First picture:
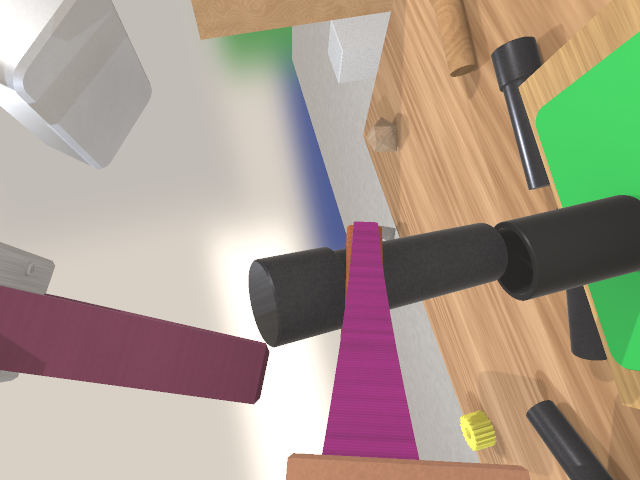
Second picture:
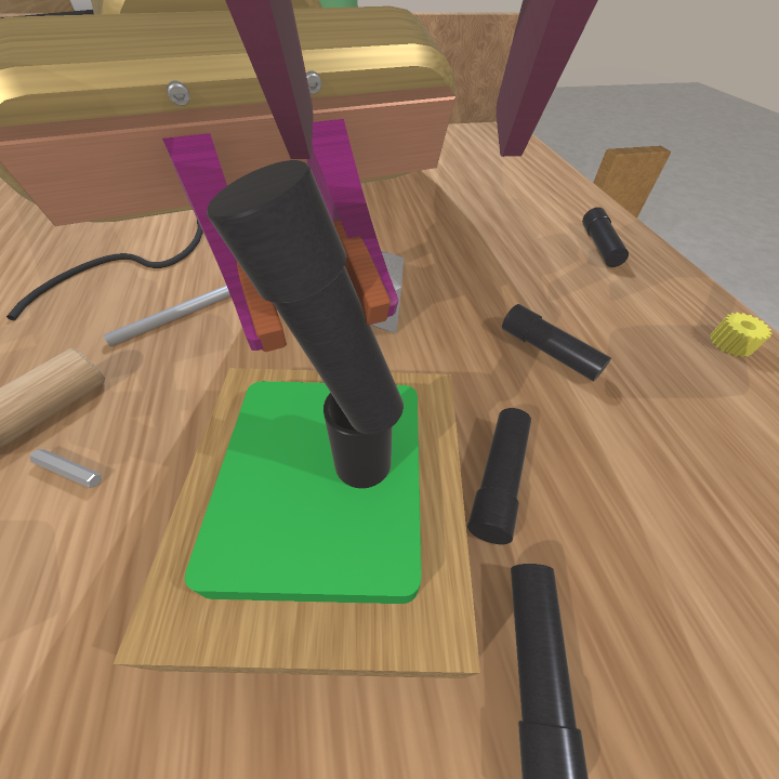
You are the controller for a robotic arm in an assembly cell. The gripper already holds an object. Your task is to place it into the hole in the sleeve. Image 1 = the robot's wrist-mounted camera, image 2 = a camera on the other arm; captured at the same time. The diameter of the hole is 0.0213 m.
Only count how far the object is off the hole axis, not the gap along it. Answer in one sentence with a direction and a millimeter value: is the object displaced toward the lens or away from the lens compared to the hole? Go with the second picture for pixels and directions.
It is displaced 5.5 mm toward the lens.

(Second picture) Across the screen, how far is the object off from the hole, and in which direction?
6.3 mm to the right

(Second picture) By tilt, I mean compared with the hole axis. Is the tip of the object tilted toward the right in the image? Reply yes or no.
yes

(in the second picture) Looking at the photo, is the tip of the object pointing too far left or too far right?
It's pointing too far right.

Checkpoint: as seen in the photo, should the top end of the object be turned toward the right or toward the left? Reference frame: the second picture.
right

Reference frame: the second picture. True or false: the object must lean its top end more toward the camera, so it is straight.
True
